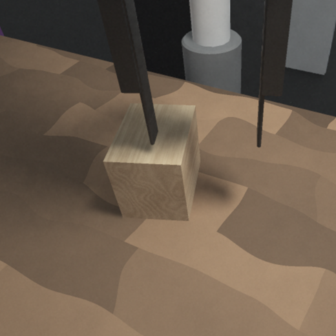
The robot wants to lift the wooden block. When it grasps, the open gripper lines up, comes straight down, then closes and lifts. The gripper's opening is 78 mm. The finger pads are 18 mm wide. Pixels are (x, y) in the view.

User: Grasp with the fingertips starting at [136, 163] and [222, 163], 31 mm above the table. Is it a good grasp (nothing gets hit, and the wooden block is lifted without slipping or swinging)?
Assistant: No
